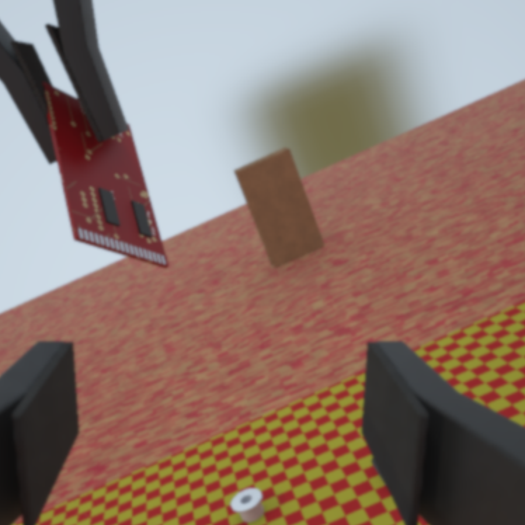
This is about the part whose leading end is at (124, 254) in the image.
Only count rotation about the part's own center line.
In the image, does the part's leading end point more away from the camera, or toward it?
toward
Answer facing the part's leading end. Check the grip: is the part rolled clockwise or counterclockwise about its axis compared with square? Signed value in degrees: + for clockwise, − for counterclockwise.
-26
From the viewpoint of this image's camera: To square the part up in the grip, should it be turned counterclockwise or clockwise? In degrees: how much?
clockwise, 26 degrees
